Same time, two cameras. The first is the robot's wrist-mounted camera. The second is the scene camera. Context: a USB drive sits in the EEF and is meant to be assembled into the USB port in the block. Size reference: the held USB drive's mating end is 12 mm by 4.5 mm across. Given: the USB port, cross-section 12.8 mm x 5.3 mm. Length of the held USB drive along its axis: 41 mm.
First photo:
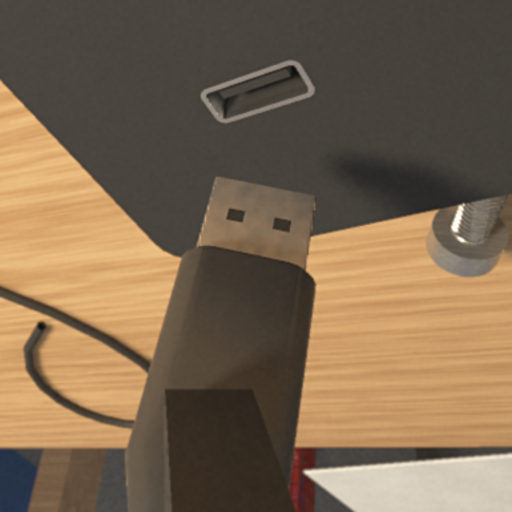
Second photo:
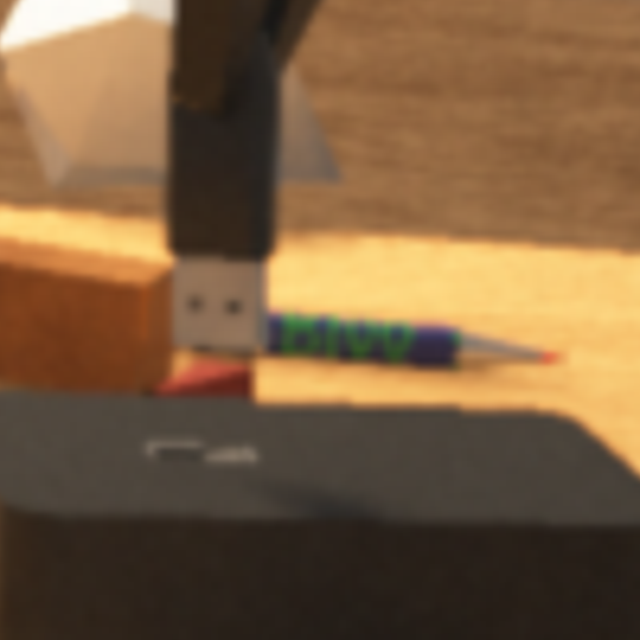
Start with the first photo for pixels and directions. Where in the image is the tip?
[263, 197]
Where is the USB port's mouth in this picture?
[256, 93]
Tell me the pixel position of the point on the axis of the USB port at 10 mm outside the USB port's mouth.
[250, 149]
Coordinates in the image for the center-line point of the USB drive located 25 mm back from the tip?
[225, 377]
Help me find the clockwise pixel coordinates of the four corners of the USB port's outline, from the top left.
[204, 94], [293, 63], [310, 91], [222, 120]
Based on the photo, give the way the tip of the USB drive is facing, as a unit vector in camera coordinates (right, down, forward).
[0.27, -0.72, 0.65]
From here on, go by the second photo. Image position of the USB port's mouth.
[201, 453]
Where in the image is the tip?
[219, 347]
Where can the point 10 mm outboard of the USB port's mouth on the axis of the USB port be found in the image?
[207, 380]
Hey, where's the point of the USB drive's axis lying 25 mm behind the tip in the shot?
[222, 157]
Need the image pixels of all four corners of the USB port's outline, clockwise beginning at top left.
[149, 446], [243, 449], [252, 459], [158, 457]
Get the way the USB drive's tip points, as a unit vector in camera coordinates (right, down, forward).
[-0.04, 0.98, 0.18]
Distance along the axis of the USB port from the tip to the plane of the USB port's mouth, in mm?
15 mm
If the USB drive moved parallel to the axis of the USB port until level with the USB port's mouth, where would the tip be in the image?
[210, 459]
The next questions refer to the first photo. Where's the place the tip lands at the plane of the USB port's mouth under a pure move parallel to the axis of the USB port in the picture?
[271, 108]
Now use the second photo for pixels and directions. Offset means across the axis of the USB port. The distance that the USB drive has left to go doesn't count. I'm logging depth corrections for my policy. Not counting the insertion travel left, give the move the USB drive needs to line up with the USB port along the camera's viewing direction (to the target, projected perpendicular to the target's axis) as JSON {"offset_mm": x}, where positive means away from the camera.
{"offset_mm": 3}
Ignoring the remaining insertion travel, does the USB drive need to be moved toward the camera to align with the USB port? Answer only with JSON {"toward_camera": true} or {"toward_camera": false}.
{"toward_camera": false}
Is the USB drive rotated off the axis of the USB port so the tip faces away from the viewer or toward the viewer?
Toward
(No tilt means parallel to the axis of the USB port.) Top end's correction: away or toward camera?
toward
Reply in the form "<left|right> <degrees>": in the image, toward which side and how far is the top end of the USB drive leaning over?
left 4
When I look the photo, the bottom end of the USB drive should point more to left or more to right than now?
left
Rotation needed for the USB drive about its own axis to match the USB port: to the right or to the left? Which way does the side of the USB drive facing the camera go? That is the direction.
Right
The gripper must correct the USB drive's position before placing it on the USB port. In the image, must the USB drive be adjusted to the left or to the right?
To the left
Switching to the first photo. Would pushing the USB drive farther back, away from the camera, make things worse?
Yes
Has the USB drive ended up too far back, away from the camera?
Yes
